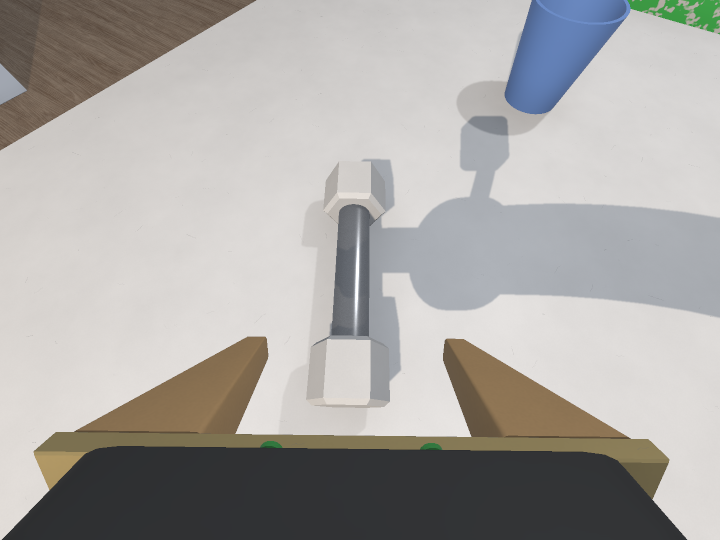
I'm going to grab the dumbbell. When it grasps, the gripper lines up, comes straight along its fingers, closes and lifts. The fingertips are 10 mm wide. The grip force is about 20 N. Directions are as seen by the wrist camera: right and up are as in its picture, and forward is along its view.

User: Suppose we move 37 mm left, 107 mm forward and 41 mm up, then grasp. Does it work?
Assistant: No.

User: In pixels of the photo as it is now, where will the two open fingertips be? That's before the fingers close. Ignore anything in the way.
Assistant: (262, 255) and (354, 256)
